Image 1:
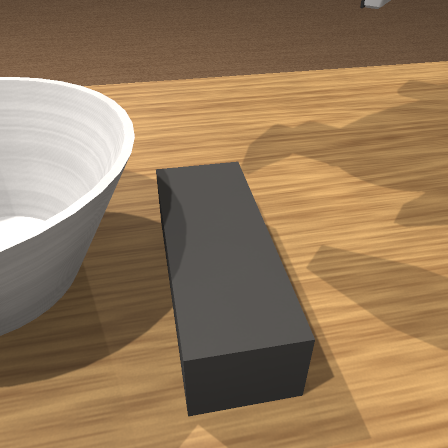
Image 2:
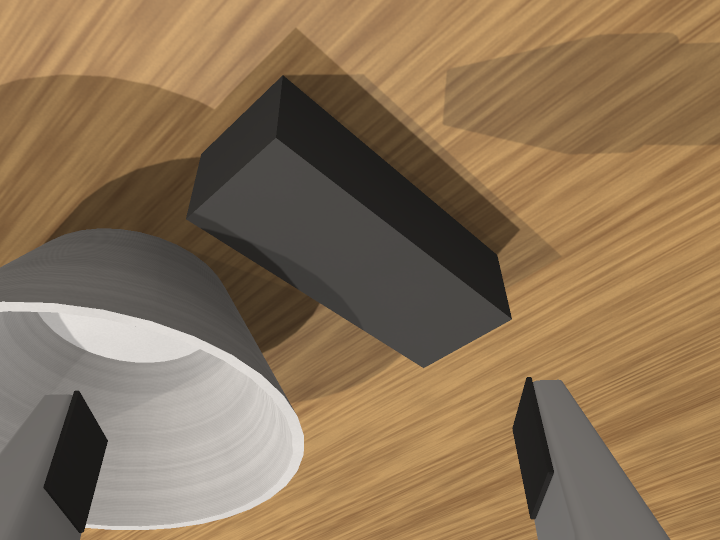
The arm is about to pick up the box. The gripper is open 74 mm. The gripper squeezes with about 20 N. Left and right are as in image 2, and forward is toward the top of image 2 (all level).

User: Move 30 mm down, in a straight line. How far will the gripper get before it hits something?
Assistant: All the way

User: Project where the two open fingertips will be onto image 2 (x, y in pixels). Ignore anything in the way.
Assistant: [131, 290] and [492, 279]
